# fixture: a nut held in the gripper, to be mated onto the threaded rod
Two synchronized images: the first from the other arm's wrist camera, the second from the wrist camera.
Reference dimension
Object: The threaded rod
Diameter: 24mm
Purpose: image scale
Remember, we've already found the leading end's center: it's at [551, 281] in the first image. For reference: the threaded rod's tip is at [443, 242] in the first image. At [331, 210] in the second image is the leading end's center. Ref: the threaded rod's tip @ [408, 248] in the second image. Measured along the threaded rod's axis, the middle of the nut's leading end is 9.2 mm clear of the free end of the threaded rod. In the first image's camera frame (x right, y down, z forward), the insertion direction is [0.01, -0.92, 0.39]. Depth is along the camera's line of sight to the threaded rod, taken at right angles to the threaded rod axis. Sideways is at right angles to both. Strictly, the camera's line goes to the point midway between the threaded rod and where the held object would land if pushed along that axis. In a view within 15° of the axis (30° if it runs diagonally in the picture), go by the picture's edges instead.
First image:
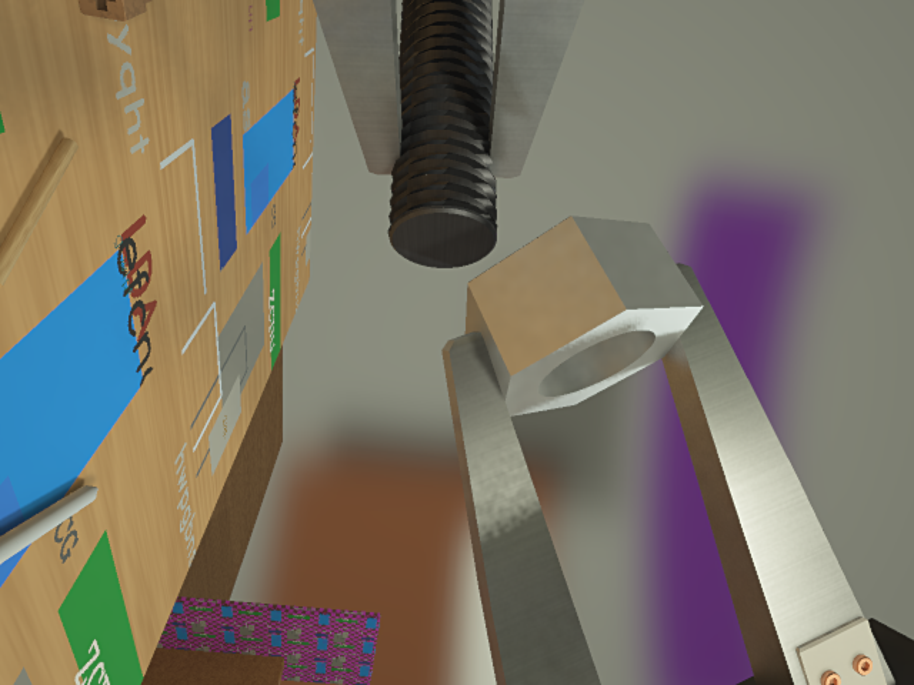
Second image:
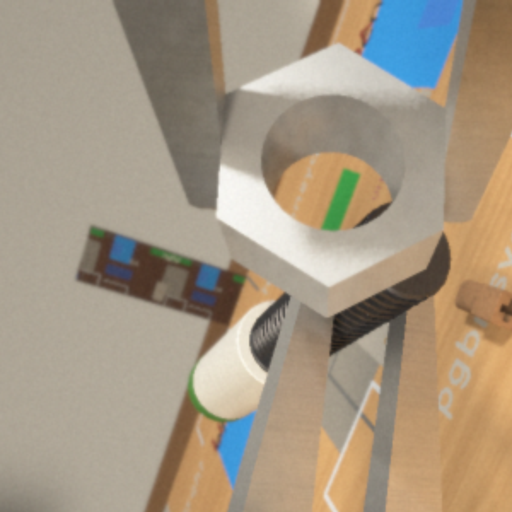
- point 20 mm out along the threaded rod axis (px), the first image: [441, 327]
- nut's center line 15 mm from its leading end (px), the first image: [583, 342]
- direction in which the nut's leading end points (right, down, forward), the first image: [-0.36, -0.84, 0.41]
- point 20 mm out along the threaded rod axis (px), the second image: [457, 212]
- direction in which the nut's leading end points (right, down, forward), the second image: [-0.05, 0.13, 0.99]
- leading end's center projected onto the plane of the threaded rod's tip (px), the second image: [314, 228]
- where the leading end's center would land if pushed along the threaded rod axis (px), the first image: [548, 244]
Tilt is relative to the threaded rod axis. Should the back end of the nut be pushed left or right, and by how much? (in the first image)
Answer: Left, 22°
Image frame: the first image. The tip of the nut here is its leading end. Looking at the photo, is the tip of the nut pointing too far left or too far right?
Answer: It's pointing too far left.
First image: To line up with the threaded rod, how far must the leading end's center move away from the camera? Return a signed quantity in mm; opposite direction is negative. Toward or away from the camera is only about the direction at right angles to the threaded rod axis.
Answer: -2.0
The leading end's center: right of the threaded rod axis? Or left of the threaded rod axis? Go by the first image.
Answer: right
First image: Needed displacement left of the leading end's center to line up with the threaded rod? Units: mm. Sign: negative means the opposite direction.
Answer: 22.6
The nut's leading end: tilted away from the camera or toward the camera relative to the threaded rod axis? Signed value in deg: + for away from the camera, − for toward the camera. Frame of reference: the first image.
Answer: 1
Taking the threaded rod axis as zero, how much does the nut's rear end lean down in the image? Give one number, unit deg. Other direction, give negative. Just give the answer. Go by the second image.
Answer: -14
